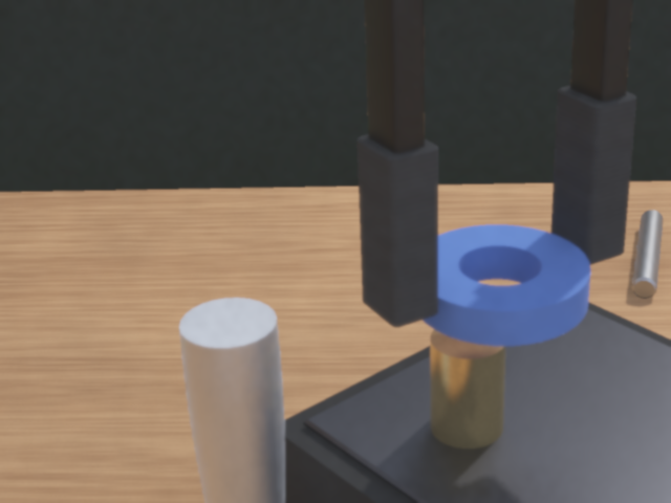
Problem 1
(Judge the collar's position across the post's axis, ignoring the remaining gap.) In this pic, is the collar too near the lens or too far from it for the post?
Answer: Too near
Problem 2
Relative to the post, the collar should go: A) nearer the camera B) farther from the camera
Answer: B
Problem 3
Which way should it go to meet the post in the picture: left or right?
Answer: Left
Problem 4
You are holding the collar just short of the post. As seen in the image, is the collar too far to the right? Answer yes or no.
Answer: Yes
